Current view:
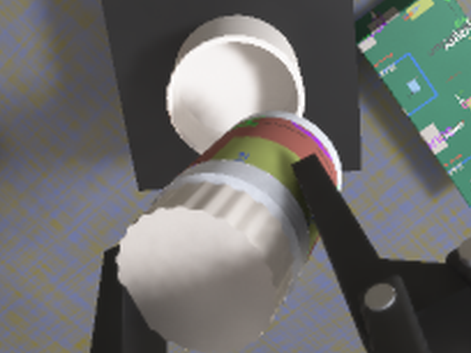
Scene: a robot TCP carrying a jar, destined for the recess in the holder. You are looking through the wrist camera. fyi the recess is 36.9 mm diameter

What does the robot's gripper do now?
Tilt the jar's rear end 18° right and 6° away from the camera, pivoting on its leading end. Move the jar 11.6 mm left and 10.5 mm towards the camera. Then guide it straight in.

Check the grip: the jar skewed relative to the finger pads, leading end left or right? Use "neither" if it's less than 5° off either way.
Right
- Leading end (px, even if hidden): (279, 170)
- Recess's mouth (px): (235, 102)
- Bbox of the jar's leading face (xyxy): [226, 116, 335, 220]
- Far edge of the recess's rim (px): (238, 158)
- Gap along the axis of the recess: 23.1 mm
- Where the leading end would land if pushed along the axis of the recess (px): (276, 133)
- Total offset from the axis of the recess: 15.6 mm
